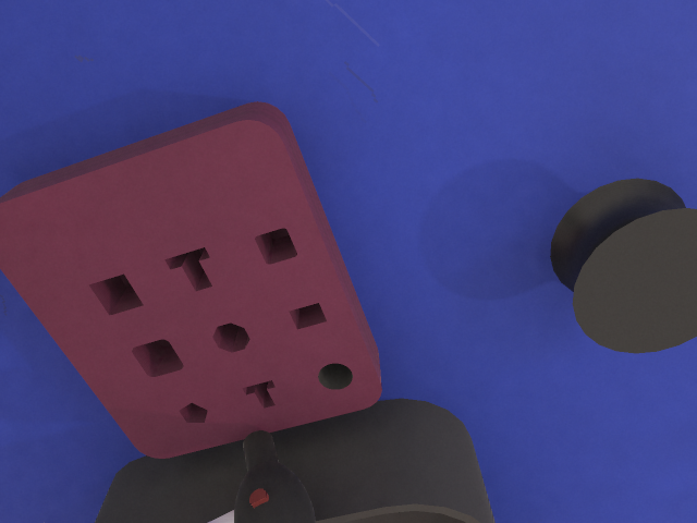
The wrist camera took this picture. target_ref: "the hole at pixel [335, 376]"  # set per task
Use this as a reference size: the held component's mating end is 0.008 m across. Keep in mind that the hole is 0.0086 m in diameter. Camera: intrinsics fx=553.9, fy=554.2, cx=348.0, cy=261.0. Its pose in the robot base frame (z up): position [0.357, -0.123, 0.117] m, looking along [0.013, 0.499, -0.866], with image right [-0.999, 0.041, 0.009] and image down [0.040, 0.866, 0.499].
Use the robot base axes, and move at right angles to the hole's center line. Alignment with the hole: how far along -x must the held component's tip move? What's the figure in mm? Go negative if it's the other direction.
+21
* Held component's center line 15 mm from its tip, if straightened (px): (249, 490)
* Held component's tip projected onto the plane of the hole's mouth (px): (259, 433)
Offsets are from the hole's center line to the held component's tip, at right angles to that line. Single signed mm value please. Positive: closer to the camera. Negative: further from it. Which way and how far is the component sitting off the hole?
-22
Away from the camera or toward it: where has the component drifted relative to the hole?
Away from it
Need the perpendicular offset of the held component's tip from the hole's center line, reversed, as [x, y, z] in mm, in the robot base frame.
[-21.4, -18.9, 0.0]
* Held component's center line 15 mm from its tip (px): (267, 486)
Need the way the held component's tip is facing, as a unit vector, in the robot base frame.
[0.29, 0.01, -0.96]
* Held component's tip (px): (257, 441)
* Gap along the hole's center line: 3 mm
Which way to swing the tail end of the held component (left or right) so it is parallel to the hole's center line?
Left
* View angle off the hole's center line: 42°
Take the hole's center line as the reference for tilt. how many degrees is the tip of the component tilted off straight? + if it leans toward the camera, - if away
-4°
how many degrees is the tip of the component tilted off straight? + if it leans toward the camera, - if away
-4°
